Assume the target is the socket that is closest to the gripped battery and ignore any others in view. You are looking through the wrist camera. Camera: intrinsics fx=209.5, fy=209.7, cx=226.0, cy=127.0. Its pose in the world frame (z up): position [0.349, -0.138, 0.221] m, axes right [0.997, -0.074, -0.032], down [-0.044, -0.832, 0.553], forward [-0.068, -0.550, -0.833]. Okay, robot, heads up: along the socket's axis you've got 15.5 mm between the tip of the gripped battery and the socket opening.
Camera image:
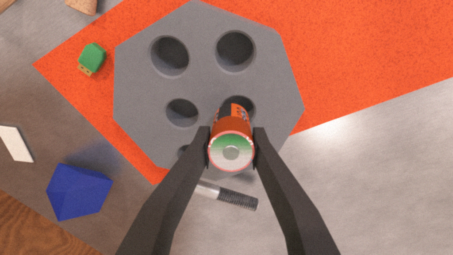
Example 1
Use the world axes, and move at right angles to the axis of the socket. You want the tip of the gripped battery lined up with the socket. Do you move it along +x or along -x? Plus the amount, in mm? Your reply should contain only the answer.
+x, 6.0 mm
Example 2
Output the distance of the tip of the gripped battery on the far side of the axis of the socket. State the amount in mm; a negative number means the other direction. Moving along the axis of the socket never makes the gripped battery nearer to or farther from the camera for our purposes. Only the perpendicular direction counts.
-0.4
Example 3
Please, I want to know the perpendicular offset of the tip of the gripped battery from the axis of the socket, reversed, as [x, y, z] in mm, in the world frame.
[6.0, -0.8, 0.0]
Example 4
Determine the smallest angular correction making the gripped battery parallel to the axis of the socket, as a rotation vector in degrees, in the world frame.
[9, -1, 0]
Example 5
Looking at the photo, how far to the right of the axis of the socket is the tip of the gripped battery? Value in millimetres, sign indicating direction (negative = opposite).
-6.0
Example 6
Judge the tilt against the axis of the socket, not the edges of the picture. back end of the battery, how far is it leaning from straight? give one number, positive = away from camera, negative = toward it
-10°
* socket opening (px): [237, 112]
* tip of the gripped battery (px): [231, 119]
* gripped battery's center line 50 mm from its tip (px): [231, 144]
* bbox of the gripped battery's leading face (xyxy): [214, 103, 248, 135]
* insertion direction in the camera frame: [0.03, -0.55, 0.83]
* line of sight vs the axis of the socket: 29 degrees
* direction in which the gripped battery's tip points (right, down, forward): [0.03, -0.41, 0.91]
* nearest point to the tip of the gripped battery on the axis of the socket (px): [237, 120]
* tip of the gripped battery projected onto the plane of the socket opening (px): [231, 111]
